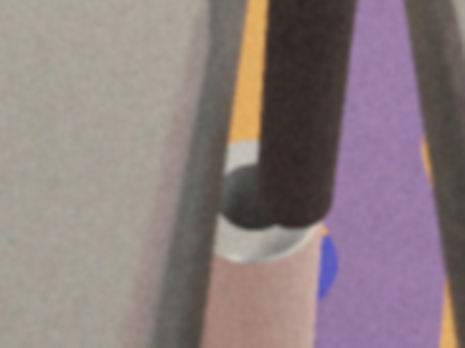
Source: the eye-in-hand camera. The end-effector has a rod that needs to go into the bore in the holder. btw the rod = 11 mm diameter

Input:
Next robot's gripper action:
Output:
Shift the rod 5.6 mm left and 5.5 mm away from the camera. Then slide it straight in.
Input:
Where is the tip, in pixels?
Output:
(294, 194)
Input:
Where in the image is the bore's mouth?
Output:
(254, 196)
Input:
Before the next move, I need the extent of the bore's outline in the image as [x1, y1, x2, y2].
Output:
[216, 163, 293, 231]
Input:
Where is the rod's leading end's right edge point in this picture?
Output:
(333, 196)
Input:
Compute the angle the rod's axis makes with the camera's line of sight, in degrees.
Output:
35
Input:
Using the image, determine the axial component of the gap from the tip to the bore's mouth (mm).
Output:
8.8
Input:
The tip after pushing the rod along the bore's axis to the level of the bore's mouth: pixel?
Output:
(292, 231)
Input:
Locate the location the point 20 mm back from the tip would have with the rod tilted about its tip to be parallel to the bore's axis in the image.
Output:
(299, 100)
